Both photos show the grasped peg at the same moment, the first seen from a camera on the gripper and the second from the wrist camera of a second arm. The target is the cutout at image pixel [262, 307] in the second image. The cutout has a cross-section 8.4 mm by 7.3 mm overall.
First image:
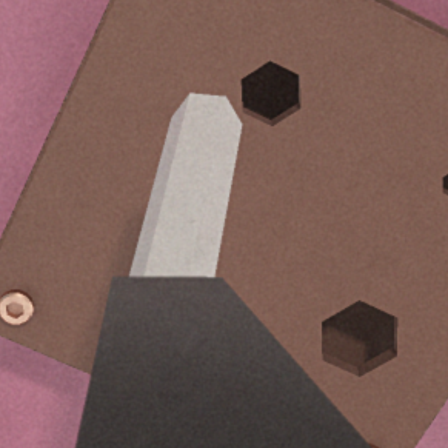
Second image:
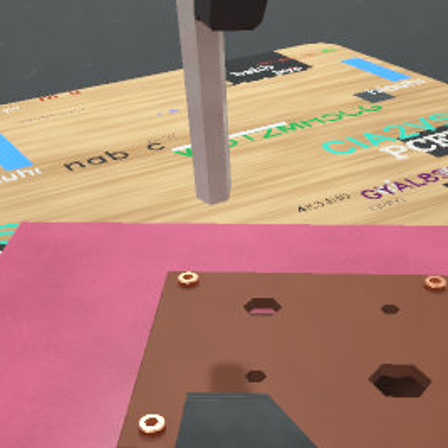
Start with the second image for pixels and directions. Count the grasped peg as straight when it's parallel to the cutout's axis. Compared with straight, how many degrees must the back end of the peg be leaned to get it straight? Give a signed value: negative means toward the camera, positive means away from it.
+20°
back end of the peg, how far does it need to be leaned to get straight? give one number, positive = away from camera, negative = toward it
+20°
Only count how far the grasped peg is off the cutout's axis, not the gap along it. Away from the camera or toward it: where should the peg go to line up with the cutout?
Toward it
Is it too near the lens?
No
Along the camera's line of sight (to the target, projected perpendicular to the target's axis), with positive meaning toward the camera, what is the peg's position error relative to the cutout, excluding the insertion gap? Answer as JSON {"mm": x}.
{"mm": -0.7}
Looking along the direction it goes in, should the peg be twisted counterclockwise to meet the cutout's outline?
No.
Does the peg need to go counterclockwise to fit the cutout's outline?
No
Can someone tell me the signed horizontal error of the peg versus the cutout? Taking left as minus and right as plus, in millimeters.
-9.3 mm
